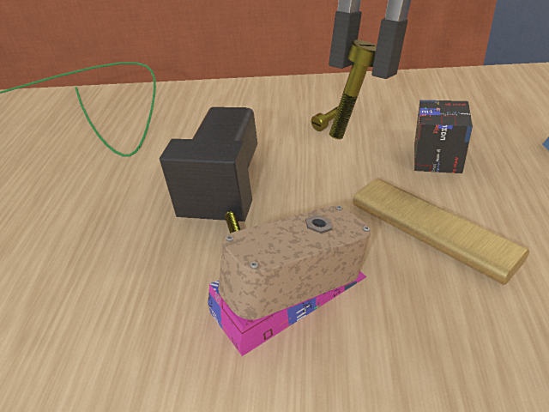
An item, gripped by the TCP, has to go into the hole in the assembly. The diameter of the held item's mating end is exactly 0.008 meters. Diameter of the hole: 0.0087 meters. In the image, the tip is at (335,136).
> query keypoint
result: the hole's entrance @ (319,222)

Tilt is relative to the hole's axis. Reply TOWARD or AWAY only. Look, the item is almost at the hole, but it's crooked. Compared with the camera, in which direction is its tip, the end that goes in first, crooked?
AWAY
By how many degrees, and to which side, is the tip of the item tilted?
6° to the left
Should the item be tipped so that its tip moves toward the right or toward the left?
Its tip should move toward the right.
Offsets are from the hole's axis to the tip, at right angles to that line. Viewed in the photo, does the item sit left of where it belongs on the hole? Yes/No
Yes
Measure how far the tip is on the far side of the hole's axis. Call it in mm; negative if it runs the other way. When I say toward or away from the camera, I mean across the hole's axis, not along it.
1
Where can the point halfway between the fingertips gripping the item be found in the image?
(362,70)
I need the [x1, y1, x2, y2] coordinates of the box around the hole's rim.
[311, 218, 326, 227]
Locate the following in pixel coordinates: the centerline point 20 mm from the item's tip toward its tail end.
(347,101)
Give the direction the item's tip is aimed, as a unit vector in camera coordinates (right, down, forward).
[-0.23, 0.79, 0.56]
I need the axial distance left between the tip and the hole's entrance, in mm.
55
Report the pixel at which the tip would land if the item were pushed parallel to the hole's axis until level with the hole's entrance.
(317,221)
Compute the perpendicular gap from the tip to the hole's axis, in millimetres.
2
